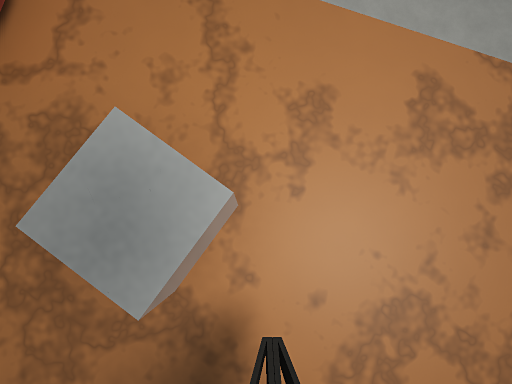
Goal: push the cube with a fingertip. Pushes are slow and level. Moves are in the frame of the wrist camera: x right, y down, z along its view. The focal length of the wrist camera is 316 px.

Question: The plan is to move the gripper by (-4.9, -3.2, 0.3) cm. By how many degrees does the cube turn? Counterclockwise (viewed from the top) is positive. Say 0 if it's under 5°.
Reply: -13
